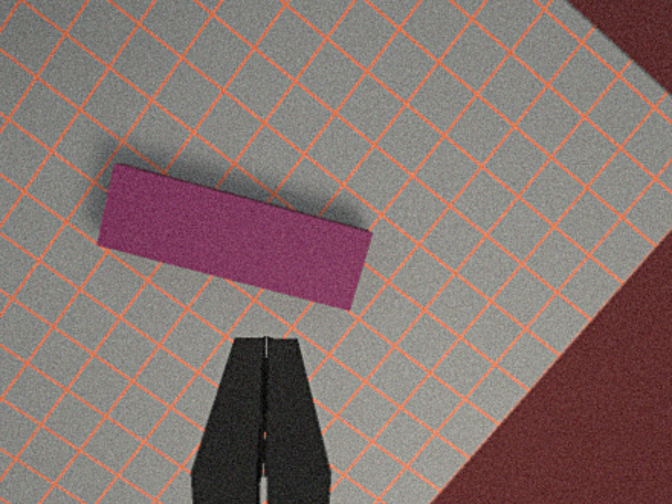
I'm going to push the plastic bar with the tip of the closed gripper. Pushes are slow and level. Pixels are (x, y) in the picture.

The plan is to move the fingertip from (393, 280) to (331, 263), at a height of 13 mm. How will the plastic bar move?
It slides along with almost no turn.
